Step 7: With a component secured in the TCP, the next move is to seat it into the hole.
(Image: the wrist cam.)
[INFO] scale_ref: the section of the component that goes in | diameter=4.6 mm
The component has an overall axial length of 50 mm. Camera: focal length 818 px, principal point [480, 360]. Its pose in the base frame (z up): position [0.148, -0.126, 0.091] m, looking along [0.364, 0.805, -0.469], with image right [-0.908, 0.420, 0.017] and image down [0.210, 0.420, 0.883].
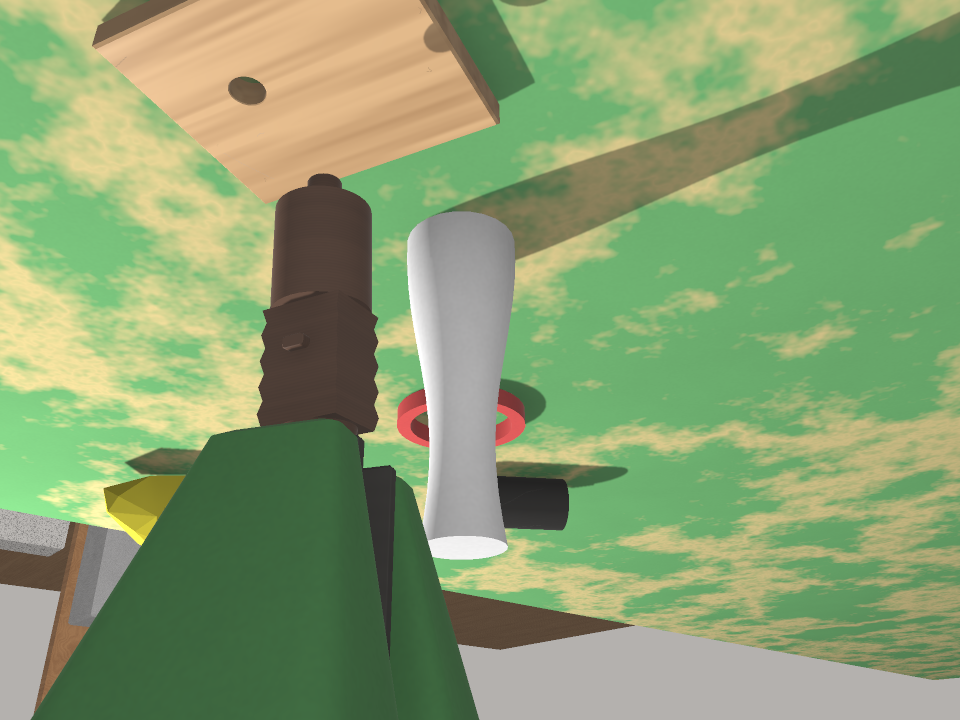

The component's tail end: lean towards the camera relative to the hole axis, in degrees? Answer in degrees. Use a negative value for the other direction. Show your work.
If it were straight, the component would be seen about 50° from end-on
It's seen about 55° from end-on
Its tail end leans 55 - 50 = 5° farther from the camera, so its tip points closer to the camera
Final answer: -5

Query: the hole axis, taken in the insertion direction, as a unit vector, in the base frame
[0.00, 0.00, -1.00]

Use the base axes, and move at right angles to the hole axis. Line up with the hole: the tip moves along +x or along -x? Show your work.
Move right ≈ -11.6 mm, along [-0.75, 0.66, 0.00]
Move farther from the camera ≈ 0.2 mm, along [0.66, 0.75, 0.00]
x: -11.6 × -0.75 + 0.2 × 0.66 = 8.8 mm
Final answer: +x

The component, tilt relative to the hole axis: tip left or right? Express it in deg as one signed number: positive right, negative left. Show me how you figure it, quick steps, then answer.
Tip at [324, 182]
30 mm back along its center line: [319, 392]
If it were straight, that would be at [306, 383]
The difference has a component of 15.6 px right
At about 8.58 px/mm, that's 15.6 / 8.58 = 1.8 mm
Its tail end leans asin(1.8 / 30) = 3° that way, so its tip points left
Final answer: -3

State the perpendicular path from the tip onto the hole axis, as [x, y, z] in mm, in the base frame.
[8.8, -7.5, 0.0]

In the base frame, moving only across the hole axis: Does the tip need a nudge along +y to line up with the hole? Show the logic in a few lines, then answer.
Move right ≈ -11.6 mm, along [-0.75, 0.66, 0.00]
Move farther from the camera ≈ 0.2 mm, along [0.66, 0.75, 0.00]
y: -11.6 × 0.66 + 0.2 × 0.75 = -7.5 mm
Final answer: No

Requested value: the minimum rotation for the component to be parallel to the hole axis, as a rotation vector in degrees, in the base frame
[6, -1, 0]

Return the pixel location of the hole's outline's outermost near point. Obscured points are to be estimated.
[248, 77]

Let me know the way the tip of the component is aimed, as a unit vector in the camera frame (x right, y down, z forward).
[-0.05, -0.92, 0.38]

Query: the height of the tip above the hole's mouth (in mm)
13.8 mm

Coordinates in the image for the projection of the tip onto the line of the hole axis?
[235, 168]

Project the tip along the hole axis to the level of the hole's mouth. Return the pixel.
[331, 106]

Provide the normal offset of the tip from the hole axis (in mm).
11.6 mm
